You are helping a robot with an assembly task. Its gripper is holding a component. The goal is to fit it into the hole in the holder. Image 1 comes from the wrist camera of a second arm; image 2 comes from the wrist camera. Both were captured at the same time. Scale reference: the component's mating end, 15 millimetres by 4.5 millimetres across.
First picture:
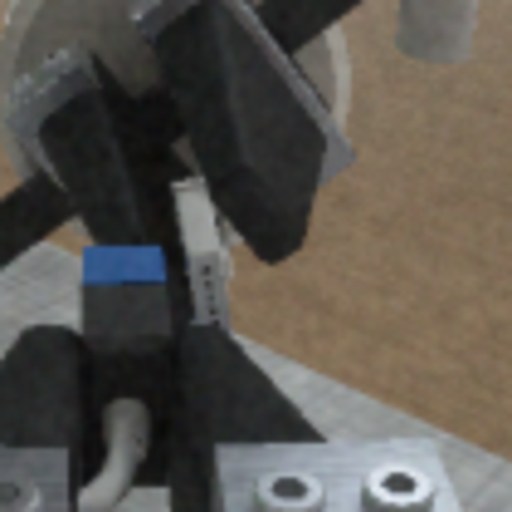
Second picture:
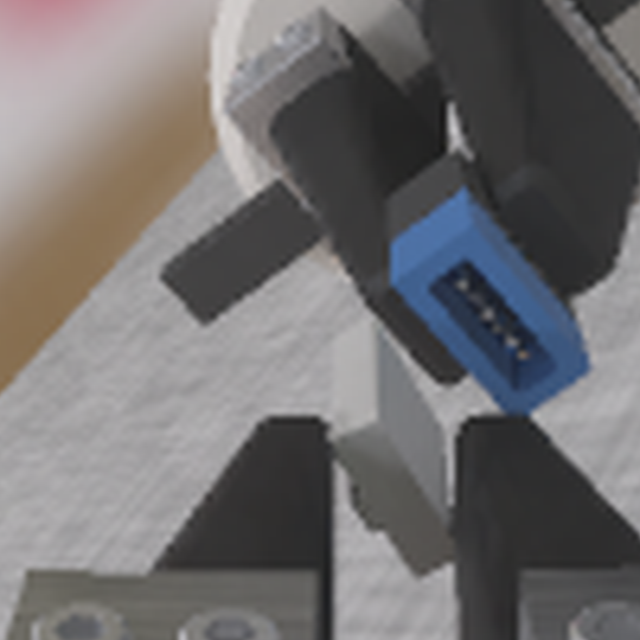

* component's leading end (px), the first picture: (211, 304)
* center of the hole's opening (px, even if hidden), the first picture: (120, 317)
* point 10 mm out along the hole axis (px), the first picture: (119, 282)
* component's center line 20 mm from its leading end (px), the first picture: (199, 238)
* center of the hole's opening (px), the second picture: (494, 327)
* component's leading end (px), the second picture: (391, 383)
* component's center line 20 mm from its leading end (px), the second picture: (396, 488)
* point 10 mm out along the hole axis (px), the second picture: (503, 374)
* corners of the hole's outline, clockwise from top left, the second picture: (425, 286), (467, 256), (561, 367), (519, 396)
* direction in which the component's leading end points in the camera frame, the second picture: [0.05, -0.32, 0.95]
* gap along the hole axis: 0.1 mm
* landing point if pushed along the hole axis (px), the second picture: (390, 382)
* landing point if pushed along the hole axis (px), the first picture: (212, 305)
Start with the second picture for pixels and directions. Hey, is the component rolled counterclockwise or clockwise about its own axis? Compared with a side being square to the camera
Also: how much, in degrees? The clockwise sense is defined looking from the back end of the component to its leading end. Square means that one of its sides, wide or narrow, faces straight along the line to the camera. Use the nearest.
counterclockwise, 25°
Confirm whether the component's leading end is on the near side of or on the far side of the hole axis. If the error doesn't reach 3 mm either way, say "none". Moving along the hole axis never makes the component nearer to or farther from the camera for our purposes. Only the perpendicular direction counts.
far side
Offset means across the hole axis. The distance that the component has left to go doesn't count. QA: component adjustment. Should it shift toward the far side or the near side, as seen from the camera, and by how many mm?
Near side, 4.7 mm
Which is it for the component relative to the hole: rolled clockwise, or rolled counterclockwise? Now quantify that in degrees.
clockwise, 10°
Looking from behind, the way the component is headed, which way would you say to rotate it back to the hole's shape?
Counterclockwise.
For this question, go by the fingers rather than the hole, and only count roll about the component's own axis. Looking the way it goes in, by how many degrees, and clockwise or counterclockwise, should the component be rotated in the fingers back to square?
It should be rotated 28° clockwise back to square.
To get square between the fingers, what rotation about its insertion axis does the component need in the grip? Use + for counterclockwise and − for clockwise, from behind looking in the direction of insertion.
-28°
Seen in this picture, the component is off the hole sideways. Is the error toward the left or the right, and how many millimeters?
Toward the left, 10.9 mm
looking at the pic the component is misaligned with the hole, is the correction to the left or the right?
to the right
